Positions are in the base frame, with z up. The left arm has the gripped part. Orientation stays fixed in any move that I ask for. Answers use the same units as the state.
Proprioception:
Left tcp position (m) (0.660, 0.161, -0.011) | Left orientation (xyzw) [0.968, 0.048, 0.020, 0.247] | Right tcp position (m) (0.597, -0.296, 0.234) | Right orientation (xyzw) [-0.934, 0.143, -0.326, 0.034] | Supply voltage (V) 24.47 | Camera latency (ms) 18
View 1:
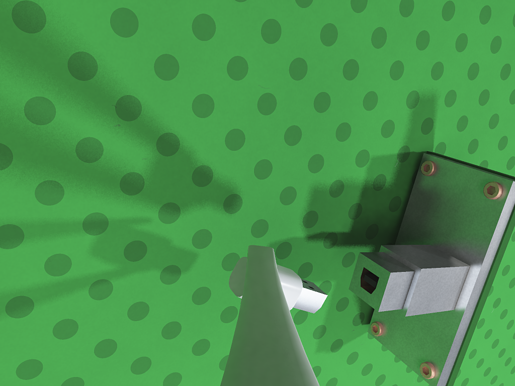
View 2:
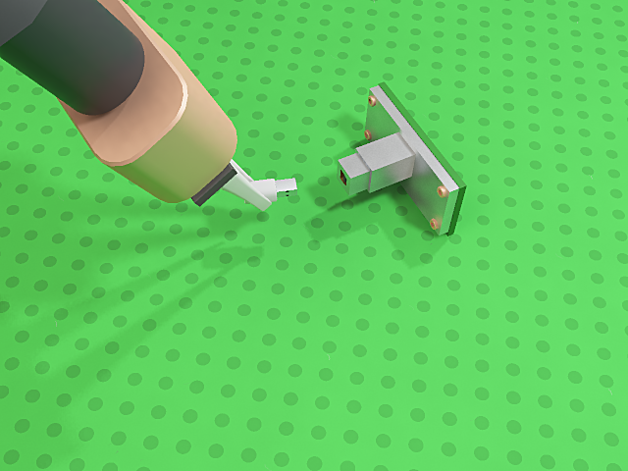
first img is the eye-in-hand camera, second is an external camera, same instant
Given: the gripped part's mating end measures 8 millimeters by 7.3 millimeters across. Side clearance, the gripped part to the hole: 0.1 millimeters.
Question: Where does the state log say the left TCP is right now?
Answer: (0.660, 0.161, -0.011)

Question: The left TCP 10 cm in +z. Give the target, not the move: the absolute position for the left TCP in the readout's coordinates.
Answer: (0.660, 0.161, 0.089)
